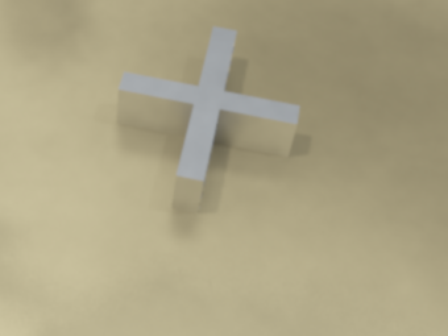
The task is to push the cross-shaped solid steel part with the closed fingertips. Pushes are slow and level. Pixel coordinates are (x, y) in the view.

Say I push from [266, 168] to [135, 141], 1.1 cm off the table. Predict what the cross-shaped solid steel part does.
It slides, and turns clockwise by about 40° (seen from above).
